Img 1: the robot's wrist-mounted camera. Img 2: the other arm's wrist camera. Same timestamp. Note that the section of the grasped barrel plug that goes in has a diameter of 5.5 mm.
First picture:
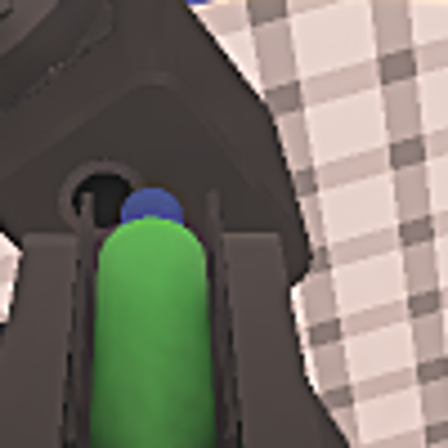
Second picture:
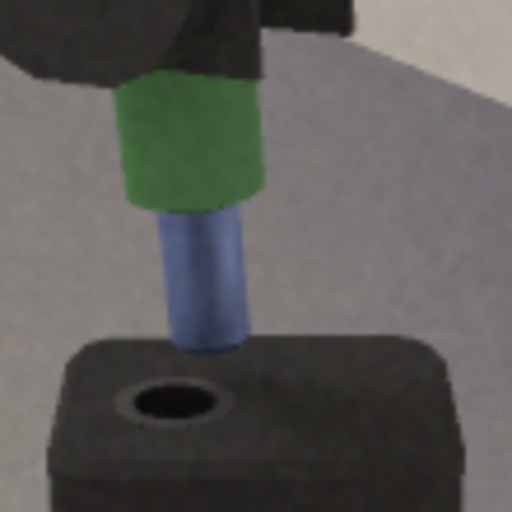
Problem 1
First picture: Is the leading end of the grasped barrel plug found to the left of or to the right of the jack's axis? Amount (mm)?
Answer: 4 mm right
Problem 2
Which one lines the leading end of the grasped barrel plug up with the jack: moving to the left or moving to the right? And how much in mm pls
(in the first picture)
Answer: 4 mm left
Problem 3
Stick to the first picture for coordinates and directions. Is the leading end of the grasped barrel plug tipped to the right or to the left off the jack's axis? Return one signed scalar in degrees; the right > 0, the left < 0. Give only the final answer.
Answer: 3
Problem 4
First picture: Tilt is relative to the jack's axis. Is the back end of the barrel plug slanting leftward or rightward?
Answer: It slants leftward.
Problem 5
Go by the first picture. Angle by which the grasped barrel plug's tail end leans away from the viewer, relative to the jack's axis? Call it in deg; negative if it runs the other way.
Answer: -3
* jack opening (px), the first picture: (103, 200)
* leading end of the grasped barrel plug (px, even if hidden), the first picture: (151, 212)
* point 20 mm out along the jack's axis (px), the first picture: (113, 313)
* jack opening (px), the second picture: (175, 402)
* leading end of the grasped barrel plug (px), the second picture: (211, 344)
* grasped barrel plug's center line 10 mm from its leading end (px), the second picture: (196, 202)
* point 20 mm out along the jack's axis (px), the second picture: (166, 104)
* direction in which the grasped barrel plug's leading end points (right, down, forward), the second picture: [0.08, 0.85, 0.52]
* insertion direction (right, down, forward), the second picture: [0.01, 0.86, 0.51]
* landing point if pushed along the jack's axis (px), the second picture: (212, 381)
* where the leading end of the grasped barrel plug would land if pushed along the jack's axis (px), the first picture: (149, 198)
